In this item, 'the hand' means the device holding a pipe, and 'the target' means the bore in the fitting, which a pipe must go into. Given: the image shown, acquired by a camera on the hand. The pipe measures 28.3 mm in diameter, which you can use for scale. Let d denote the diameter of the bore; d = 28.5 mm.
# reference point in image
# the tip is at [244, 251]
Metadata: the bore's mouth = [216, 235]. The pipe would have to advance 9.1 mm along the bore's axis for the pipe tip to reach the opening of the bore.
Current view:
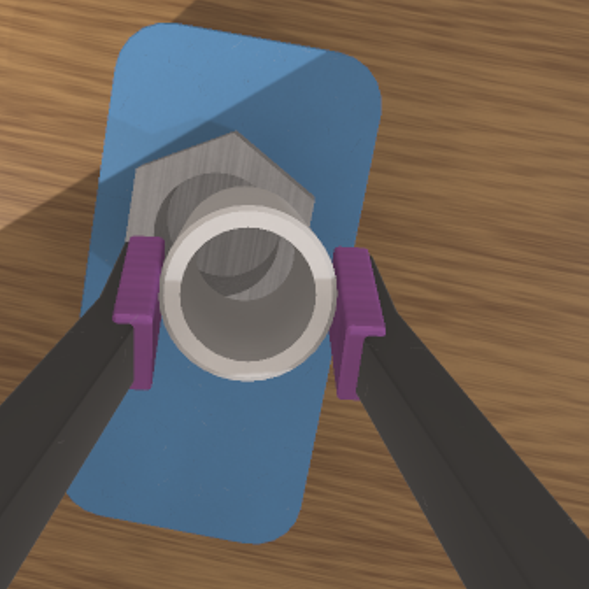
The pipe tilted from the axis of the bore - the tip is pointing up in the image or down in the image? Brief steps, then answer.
Tip at [244, 251]
50 mm back along its center line: [247, 290]
If it were straight, that would be at [225, 313]
The difference has a component of 22.5 px up in the image
At about 5.97 px/mm, that's 22.5 / 5.97 = 3.8 mm
Its rear end leans asin(3.8 / 50) = 4° that way, so its tip points down in the image
So: down
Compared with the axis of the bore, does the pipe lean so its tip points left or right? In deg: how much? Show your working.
Tip at [244, 251]
50 mm back along its center line: [247, 290]
If it were straight, that would be at [225, 313]
The difference has a component of 22.5 px right
At about 6.15 px/mm, that's 22.5 / 6.15 = 3.7 mm
Its rear end leans asin(3.7 / 50) = 4° that way, so its tip points left
So: left, 4°
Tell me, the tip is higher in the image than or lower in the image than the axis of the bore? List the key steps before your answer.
Tip at [244, 251], bore at [216, 235]
Gap along the axis ≈ 9.1 mm
Pushed straight in, it lands at [247, 243]
Its miss has a component of 7.7 px down in the image
Scale that way ≈ 4.36 px/mm
Offset = 7.7 / 4.36 = 1.8 mm
So: lower
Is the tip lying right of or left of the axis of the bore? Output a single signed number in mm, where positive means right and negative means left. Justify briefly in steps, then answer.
Tip at [244, 251], bore at [216, 235]
Gap along the axis ≈ 9.1 mm
Pushed straight in, it lands at [247, 243]
Its miss has a component of 30.9 px right
Scale that way ≈ 4.42 px/mm
Offset = 30.9 / 4.42 = 7.0 mm
So: 7.0
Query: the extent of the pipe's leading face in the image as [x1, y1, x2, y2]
[179, 186, 309, 315]
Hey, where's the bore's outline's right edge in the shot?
[279, 236]
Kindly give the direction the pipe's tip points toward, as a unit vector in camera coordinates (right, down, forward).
[-0.01, -0.13, 0.99]
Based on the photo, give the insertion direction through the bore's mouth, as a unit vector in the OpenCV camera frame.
[0.06, -0.20, 0.98]
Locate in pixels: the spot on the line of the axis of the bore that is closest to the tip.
[212, 243]
